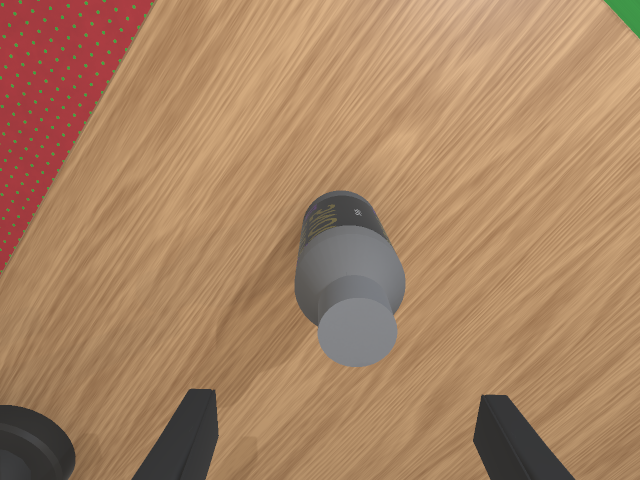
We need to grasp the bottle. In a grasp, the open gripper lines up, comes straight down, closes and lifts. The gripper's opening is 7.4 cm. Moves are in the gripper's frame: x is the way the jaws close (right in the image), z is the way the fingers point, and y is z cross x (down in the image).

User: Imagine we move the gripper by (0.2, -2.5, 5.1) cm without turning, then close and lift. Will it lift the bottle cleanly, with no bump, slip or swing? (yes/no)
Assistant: no

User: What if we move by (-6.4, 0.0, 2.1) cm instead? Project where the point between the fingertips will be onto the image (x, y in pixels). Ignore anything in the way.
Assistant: (150, 364)

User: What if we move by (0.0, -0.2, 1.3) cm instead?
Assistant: (345, 378)

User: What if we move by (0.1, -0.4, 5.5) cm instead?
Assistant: (342, 309)

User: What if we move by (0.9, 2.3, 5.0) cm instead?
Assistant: (359, 373)
